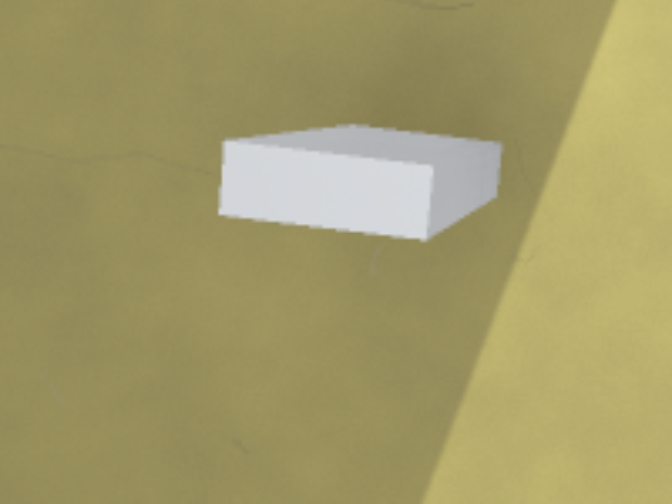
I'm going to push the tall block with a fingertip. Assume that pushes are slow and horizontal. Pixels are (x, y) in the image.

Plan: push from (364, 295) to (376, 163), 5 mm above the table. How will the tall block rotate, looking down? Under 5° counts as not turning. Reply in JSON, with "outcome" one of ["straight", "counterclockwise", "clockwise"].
{"outcome": "clockwise"}
